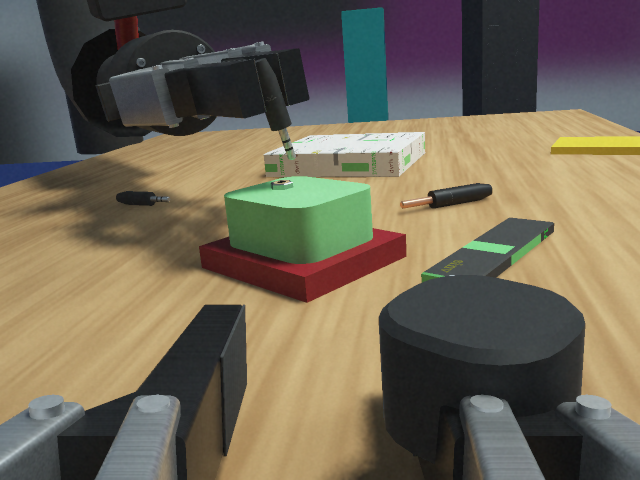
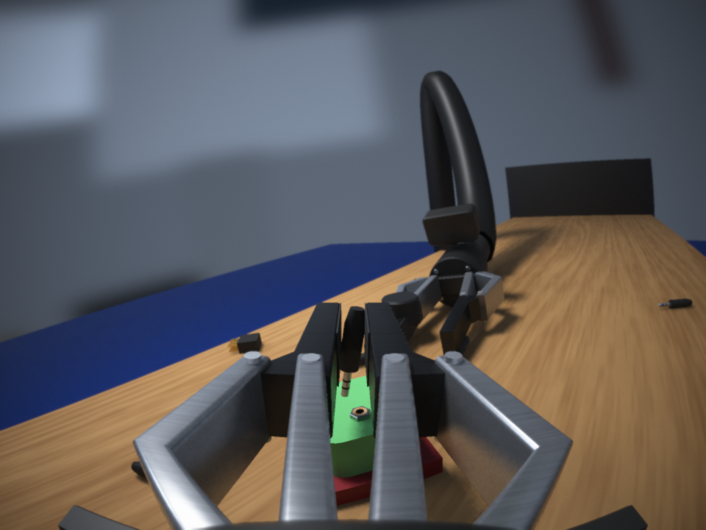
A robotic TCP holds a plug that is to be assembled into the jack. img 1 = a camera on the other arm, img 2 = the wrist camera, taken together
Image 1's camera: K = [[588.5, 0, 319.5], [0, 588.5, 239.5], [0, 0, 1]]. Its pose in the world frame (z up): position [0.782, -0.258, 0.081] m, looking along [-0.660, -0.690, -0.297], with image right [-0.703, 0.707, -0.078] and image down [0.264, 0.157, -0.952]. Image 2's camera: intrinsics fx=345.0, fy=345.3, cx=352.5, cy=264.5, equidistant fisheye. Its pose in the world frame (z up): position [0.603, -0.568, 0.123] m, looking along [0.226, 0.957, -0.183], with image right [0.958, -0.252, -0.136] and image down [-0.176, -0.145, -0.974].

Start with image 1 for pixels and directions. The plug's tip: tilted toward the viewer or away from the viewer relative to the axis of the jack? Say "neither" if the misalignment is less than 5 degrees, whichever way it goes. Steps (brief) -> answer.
If it were straight, the plug would be seen about 81° from end-on
It's seen about 73° from end-on
Its rear end leans 81 - 73 = 8° toward the viewer, so its tip points away from the viewer
Final answer: away
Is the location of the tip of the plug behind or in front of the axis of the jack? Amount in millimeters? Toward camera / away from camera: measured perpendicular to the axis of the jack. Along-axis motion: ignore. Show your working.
Image 1: tip at [292, 158], jack at [281, 182]
Image 2: tip at [344, 395], jack at [359, 411]
Let g be the gap along the axis, d the offset away from image 1's camera, and s the offset to the right in image 1
s ≈ 5.4 mm
In image 1 it looks 9.0 mm out along the axis: 0.98 g + 0.2 d = 9.0
In image 2 it looks 7.9 mm out along the axis: 0.82 g - 0.49 d + 0.29 s = 7.9
Solving: g = 8.8 mm, d = 1.8 mm
Final answer: 1.8 mm behind
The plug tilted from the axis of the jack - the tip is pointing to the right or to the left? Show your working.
Tip at [292, 158]
30 mm back along its center line: [268, 88]
If it were straight, that would be at [285, 83]
The difference has a component of 17.7 px to the left
At about 2.55 px/mm, that's 17.7 / 2.55 = 6.9 mm
Its rear end leans asin(6.9 / 30) = 13° that way, so its tip points to the right
Final answer: right
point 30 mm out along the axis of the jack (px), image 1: [274, 107]
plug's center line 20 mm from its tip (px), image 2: [350, 355]
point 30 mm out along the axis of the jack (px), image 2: [350, 352]
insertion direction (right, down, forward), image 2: [0.14, 0.97, 0.18]
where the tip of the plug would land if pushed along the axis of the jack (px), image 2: [347, 411]
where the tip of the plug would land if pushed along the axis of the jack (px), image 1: [294, 180]
